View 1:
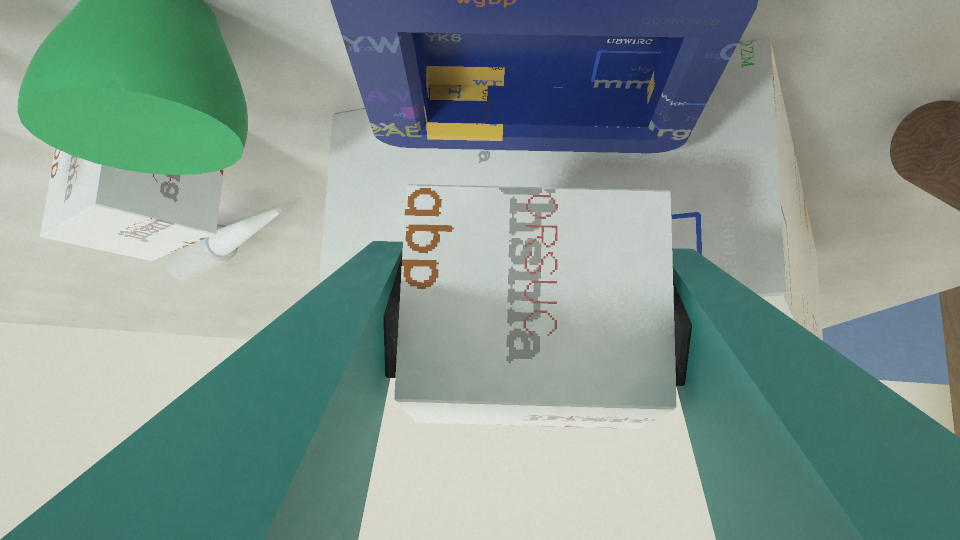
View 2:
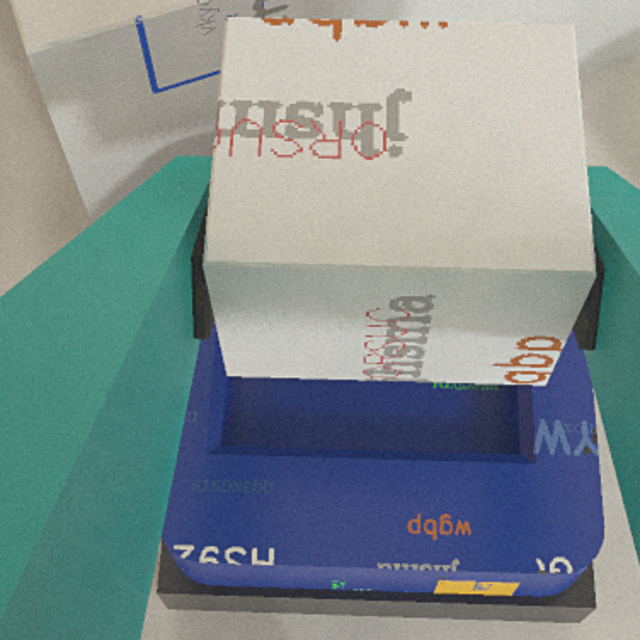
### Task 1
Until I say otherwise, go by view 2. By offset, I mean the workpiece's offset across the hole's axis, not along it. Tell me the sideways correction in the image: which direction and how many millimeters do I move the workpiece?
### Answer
Left, 1.3 mm
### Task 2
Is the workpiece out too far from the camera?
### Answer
No
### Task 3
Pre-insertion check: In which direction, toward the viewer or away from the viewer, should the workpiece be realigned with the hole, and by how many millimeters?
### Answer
Away from the viewer, 0.7 mm
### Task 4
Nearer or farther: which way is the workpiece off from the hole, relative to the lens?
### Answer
Nearer
